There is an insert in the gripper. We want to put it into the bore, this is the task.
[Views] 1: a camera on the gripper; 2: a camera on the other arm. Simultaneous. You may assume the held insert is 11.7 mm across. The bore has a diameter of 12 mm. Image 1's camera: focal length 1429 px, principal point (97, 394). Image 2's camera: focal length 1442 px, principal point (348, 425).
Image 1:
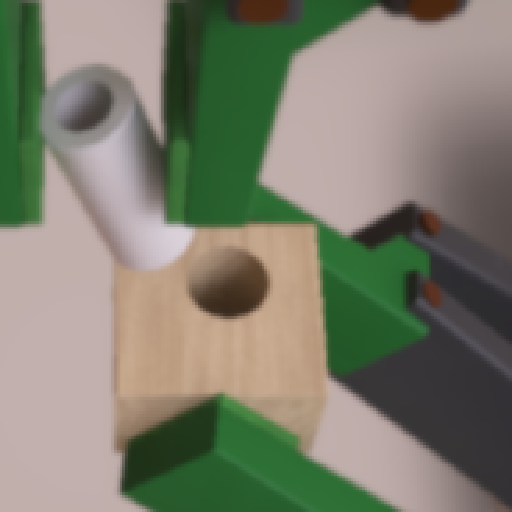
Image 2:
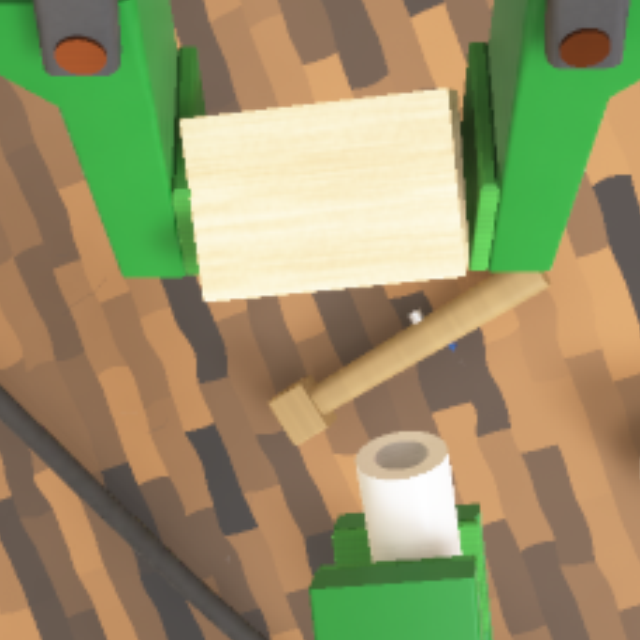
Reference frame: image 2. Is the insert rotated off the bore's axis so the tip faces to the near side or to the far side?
near side

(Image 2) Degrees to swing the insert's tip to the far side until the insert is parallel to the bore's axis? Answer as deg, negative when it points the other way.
18

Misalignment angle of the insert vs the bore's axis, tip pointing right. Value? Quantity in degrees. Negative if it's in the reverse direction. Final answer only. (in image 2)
-3

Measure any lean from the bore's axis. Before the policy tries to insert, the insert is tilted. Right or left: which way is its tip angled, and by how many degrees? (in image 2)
Left, 3 degrees

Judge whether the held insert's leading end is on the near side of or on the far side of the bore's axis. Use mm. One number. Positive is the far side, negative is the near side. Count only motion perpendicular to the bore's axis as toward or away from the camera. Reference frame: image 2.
11

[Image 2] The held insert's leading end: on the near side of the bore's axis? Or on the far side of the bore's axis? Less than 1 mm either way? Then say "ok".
far side
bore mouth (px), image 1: (227, 282)
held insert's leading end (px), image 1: (149, 229)
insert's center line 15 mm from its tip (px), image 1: (114, 163)
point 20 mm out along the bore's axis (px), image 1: (239, 202)
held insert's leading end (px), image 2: (401, 455)
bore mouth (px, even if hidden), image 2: (311, 278)
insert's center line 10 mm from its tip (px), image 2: (411, 521)
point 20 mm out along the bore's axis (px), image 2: (331, 448)
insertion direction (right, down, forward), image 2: [-0.11, -0.97, -0.21]
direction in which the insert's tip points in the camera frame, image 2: [-0.15, -0.86, -0.49]
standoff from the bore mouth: 24 mm
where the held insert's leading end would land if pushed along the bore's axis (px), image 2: (380, 261)
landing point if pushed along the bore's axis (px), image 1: (144, 324)

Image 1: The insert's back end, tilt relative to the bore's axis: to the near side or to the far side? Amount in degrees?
3° to the near side

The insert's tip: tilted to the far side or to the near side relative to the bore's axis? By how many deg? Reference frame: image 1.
3° to the far side
